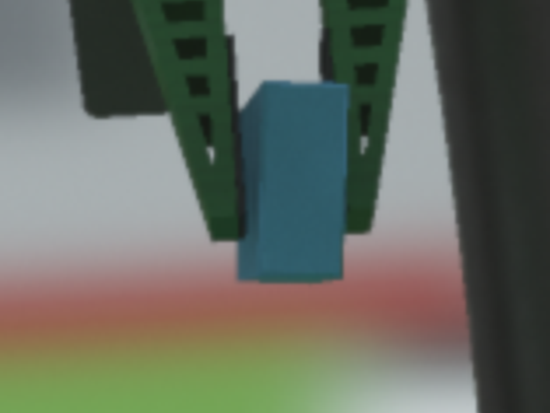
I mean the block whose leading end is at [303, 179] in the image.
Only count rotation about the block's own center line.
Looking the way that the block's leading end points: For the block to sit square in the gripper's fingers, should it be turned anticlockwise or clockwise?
clockwise

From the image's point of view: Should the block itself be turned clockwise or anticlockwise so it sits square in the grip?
anticlockwise

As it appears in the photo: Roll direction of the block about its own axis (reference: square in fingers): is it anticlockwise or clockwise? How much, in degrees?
5° clockwise

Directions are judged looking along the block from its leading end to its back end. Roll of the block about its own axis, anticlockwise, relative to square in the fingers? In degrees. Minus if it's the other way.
-5
